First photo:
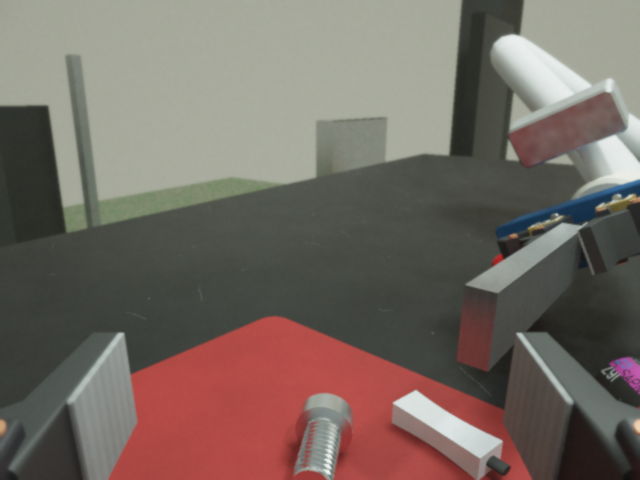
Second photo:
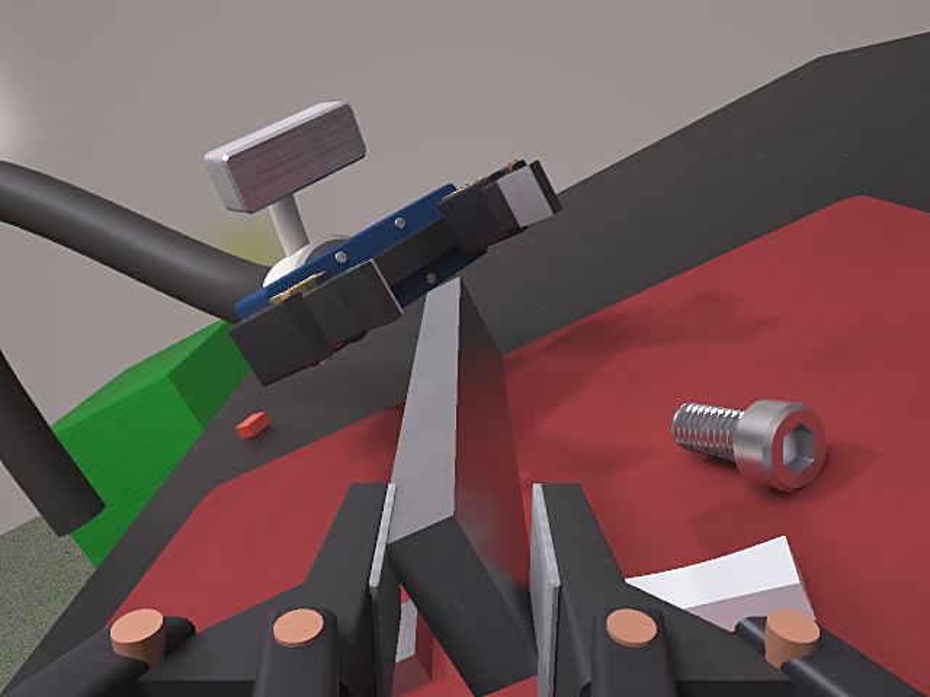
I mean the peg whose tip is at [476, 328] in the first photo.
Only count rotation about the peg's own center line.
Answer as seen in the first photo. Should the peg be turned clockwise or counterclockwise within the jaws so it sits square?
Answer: counterclockwise
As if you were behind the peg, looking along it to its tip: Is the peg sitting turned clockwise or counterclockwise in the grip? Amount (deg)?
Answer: counterclockwise, 27°
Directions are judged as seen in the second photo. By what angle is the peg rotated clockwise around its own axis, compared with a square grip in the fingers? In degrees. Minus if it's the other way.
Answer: -27
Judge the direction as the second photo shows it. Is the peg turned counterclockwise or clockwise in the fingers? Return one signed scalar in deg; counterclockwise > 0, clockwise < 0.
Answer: +27
